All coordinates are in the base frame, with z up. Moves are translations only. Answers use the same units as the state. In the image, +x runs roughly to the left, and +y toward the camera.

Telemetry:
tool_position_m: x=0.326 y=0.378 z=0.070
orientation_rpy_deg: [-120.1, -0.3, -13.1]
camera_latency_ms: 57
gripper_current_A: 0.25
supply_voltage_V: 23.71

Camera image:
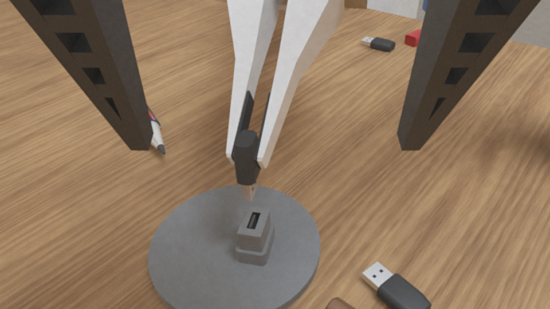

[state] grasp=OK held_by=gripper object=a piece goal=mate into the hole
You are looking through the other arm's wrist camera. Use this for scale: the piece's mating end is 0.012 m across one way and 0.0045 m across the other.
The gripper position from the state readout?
x=0.326 y=0.378 z=0.070
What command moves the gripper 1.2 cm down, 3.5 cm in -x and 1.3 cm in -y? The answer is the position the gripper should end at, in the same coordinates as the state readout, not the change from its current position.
x=0.291 y=0.365 z=0.058
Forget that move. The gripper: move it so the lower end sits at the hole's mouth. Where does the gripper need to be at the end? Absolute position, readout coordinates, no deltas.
x=0.326 y=0.378 z=0.050
